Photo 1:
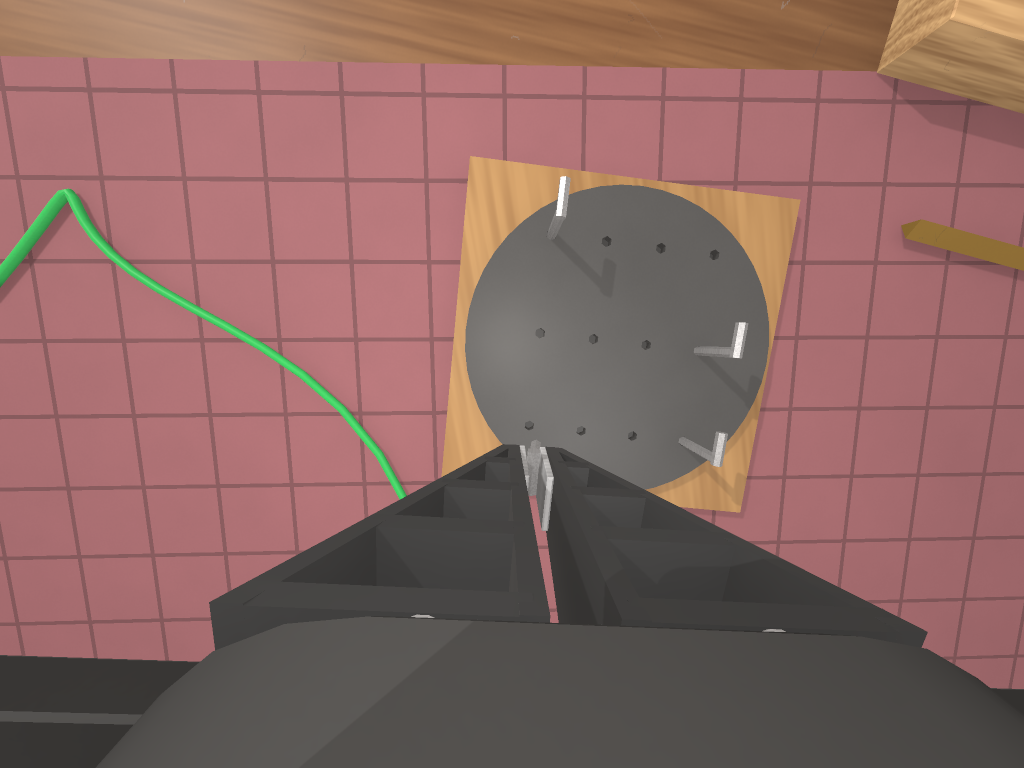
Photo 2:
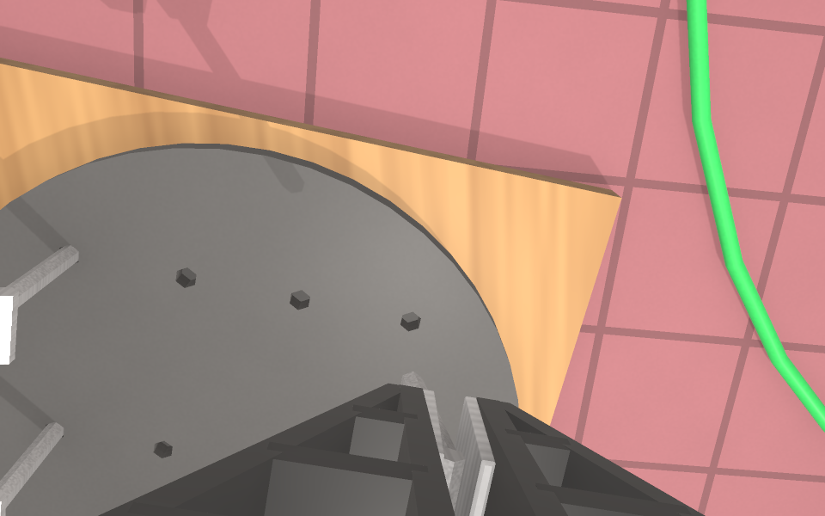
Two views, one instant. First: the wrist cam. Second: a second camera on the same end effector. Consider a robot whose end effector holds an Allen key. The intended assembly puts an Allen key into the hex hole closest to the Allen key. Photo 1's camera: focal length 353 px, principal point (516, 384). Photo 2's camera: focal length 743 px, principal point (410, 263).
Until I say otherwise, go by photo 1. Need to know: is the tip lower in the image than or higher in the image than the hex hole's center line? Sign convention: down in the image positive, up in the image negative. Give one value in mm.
+0.4
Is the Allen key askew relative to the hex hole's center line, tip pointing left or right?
right
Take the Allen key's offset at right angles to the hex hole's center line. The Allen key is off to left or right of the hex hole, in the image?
Right
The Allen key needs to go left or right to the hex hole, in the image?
Left
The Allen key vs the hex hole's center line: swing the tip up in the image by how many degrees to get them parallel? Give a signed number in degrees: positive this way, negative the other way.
-5.9
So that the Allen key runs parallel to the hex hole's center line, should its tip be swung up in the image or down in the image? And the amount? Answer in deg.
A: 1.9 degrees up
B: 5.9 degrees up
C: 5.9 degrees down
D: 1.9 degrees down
C
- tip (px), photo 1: (535, 444)
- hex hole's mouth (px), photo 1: (529, 425)
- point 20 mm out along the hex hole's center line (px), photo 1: (532, 437)
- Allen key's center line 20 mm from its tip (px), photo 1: (532, 468)
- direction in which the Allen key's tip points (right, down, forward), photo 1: [0.10, -0.22, 0.97]
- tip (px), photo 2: (411, 381)
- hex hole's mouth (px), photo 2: (410, 321)
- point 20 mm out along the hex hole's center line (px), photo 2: (413, 363)
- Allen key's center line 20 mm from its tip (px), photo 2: (432, 431)
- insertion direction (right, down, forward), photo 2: [-0.02, -0.32, 0.95]
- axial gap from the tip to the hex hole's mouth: 28.1 mm
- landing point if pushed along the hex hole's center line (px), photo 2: (407, 319)
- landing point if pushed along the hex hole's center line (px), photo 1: (530, 426)
